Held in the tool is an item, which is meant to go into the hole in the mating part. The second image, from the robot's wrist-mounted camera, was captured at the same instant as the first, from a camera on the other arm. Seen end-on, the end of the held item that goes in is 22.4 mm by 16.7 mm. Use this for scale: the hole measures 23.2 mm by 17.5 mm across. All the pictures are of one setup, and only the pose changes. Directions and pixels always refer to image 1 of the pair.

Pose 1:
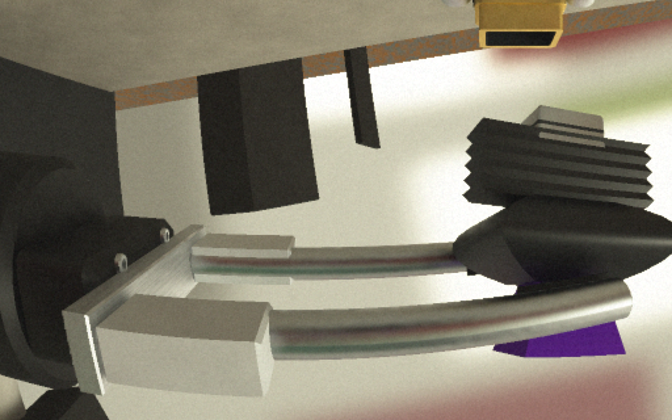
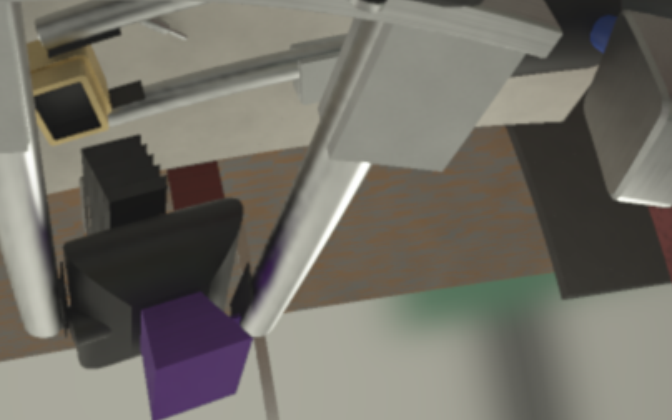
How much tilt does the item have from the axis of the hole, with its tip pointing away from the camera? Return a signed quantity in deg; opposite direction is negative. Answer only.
16

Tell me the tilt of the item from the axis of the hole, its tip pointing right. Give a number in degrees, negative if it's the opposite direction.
2
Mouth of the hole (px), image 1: (519, 39)

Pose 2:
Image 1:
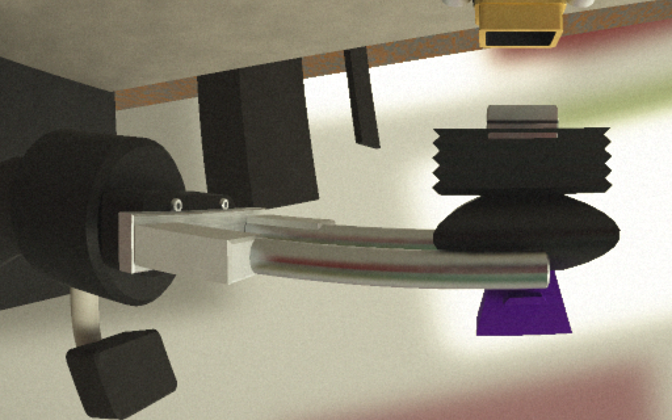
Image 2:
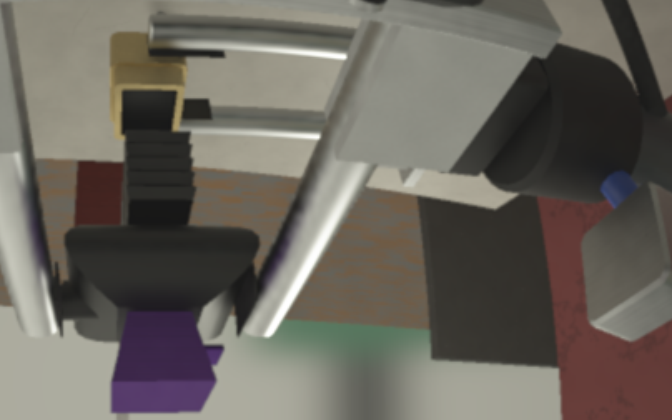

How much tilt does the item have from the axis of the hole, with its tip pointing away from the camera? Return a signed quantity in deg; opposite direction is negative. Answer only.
0

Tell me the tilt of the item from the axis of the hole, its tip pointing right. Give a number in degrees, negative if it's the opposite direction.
0
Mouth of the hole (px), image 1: (519, 39)

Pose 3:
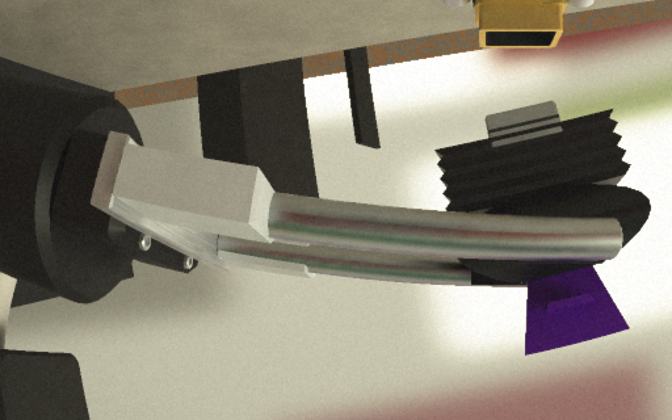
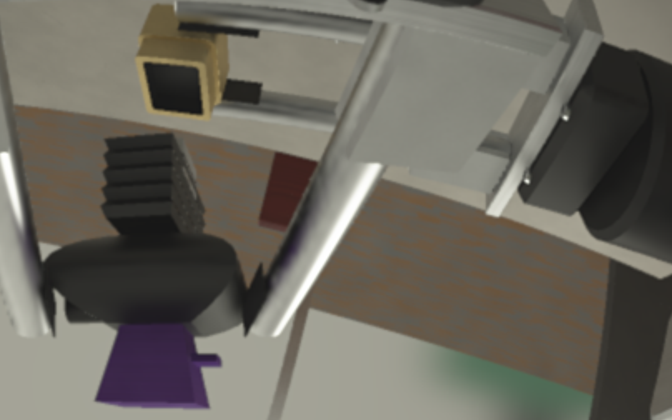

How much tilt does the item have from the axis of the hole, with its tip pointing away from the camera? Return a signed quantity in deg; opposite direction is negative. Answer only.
12

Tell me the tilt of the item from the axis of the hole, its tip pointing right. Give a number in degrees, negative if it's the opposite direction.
-12
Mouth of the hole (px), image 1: (519, 39)

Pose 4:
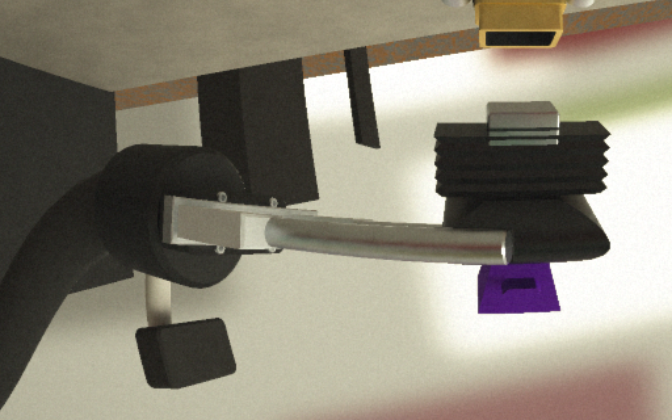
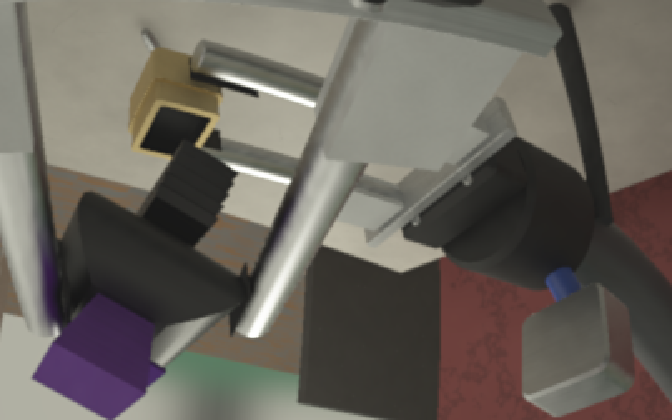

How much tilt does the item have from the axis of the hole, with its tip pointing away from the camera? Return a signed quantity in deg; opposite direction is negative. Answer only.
-21

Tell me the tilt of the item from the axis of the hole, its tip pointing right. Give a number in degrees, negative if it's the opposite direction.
2
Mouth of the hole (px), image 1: (519, 39)
